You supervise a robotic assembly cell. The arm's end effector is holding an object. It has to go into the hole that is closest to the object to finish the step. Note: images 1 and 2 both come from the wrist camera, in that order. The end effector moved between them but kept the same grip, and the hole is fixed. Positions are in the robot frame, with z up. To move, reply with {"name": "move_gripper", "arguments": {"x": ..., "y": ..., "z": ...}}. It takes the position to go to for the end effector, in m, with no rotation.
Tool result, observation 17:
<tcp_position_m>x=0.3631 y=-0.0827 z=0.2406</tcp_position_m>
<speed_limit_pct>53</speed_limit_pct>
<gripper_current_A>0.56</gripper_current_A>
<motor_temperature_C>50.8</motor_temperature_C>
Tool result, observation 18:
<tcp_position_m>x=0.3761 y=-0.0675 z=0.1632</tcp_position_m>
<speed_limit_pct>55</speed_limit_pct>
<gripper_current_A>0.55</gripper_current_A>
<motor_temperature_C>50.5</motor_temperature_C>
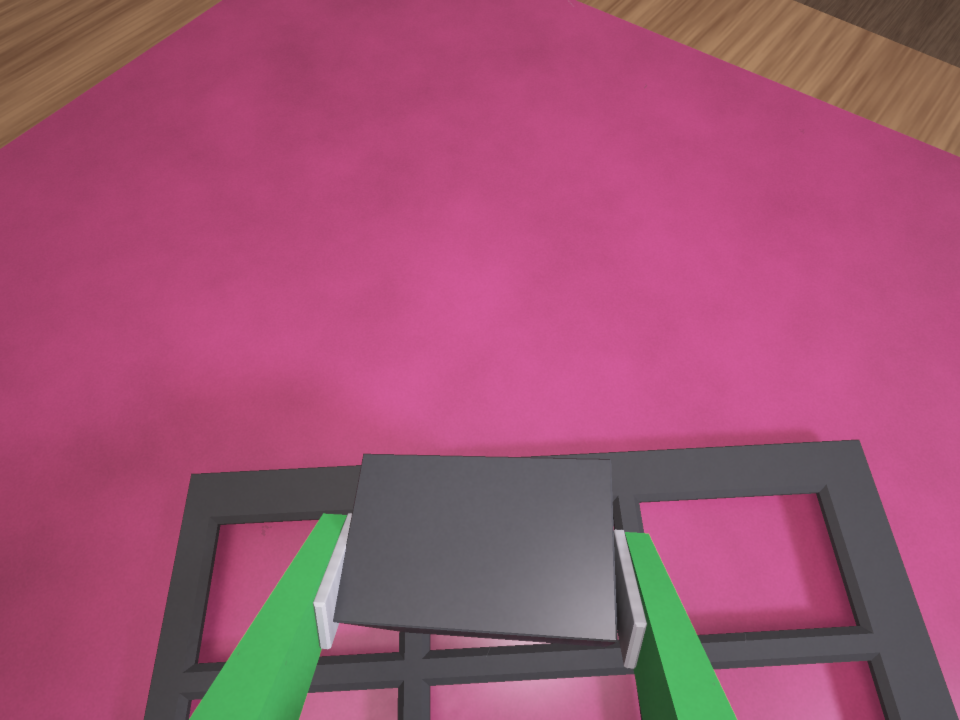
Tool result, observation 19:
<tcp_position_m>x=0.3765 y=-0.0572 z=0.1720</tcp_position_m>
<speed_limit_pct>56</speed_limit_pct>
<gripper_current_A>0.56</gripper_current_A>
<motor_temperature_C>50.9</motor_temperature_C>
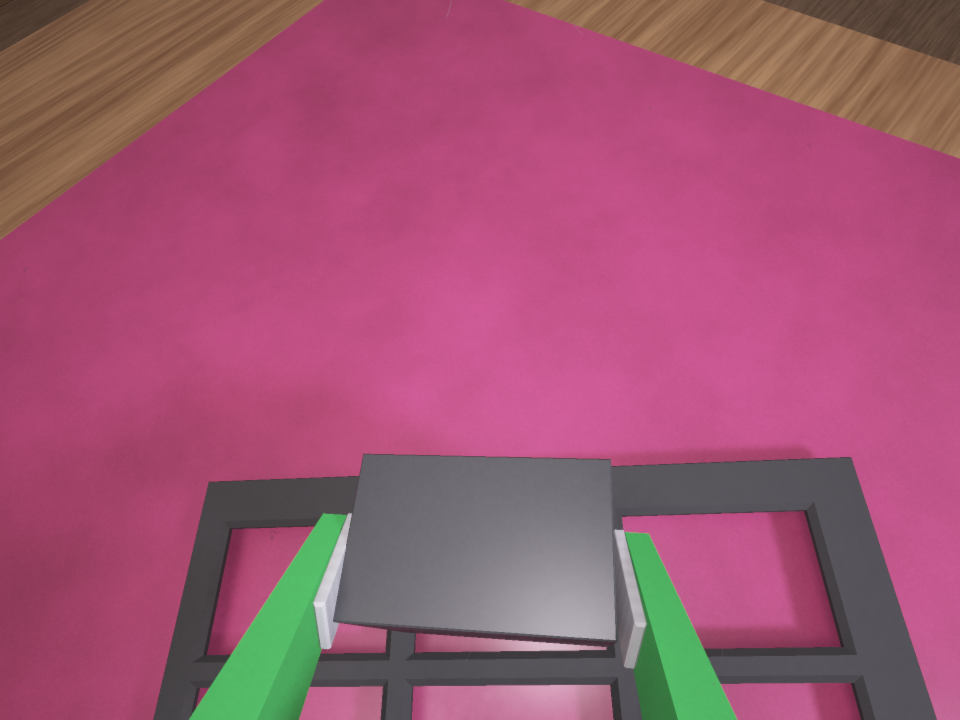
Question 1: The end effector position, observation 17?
x=0.3631 y=-0.0827 z=0.2406
